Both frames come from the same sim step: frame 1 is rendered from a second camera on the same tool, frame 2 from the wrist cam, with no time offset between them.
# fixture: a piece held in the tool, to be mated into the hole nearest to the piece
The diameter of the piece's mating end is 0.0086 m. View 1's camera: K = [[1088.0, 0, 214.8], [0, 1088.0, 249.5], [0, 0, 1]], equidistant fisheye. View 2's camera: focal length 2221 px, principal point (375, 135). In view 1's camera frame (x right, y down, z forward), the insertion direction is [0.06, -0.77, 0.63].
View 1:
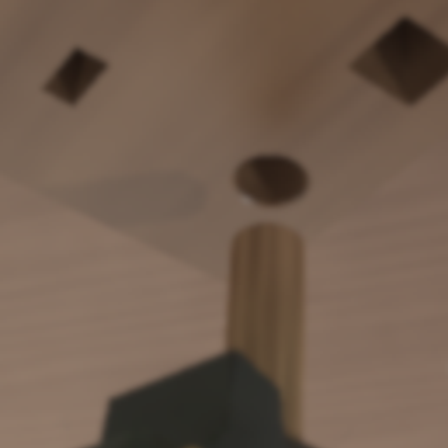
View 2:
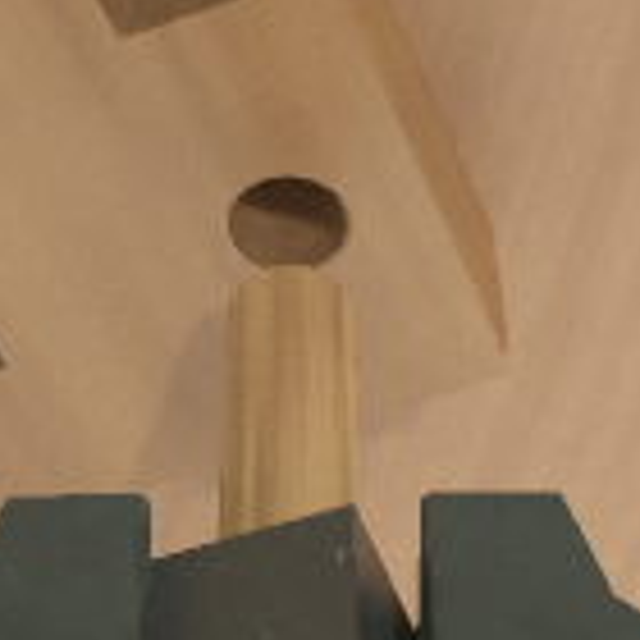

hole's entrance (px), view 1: (270, 181)
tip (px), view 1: (268, 244)
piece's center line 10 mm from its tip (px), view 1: (265, 315)
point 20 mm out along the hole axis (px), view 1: (265, 318)
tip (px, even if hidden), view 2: (289, 310)
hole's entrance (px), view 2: (288, 228)
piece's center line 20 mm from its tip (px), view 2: (287, 508)
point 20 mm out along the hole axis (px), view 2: (289, 407)
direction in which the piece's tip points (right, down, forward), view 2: [-0.03, -0.55, 0.83]
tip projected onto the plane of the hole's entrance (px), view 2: (288, 228)
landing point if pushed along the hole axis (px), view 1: (270, 182)

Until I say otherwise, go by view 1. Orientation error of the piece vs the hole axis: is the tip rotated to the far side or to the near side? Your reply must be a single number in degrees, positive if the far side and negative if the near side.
+0.7
